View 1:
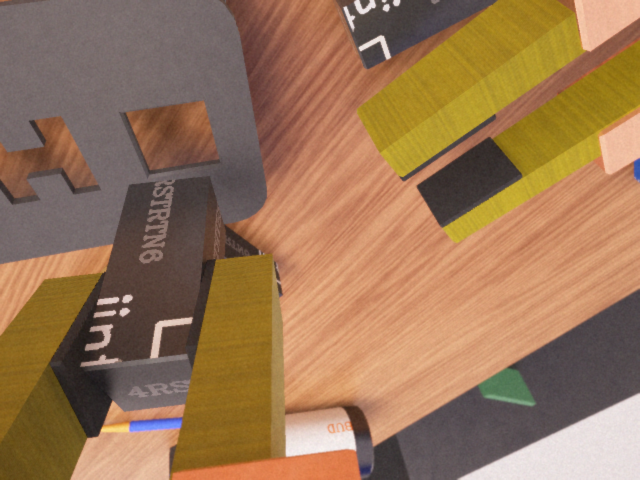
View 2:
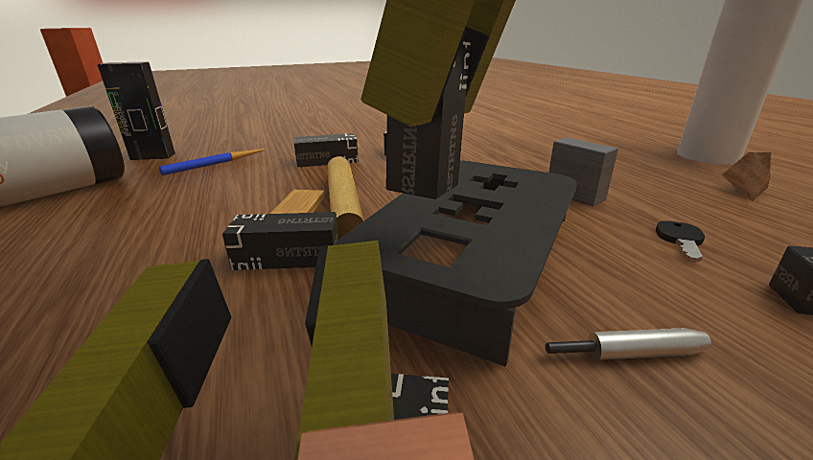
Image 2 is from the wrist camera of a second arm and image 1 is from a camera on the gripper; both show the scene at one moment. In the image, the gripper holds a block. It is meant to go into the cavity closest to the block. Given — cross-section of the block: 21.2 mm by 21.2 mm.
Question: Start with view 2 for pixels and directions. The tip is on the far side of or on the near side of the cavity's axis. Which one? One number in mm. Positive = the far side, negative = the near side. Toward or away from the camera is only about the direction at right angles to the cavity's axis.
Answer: +2.0
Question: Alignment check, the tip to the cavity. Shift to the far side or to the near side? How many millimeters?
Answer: Near side, 2.0 mm
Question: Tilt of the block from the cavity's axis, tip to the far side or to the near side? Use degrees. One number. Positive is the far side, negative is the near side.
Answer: -5.1
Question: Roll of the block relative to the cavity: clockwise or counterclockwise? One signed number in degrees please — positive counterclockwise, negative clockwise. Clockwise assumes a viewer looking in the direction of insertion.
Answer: 0.0
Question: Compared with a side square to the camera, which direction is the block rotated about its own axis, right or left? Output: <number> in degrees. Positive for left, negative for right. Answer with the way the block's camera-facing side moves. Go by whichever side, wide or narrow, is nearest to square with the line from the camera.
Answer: +24.9
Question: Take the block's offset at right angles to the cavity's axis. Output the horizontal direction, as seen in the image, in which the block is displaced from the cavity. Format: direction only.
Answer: left
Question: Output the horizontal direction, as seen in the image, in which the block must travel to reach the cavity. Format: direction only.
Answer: right
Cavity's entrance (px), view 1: (175, 141)
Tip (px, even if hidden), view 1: (180, 207)
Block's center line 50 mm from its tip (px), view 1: (157, 372)
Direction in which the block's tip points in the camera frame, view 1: [-0.11, -0.74, 0.67]
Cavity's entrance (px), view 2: (434, 245)
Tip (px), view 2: (422, 188)
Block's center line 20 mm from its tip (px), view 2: (425, 136)
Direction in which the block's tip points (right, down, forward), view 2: [-0.03, 0.92, 0.39]
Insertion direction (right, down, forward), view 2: [0.01, 0.89, 0.46]
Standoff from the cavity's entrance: 24.7 mm
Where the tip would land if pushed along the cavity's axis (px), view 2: (422, 243)
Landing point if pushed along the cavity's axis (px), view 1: (180, 155)
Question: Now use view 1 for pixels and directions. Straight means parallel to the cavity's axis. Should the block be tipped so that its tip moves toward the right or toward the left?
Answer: Its tip should move toward the left.
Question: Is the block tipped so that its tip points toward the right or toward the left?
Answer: Its tip points toward the right.
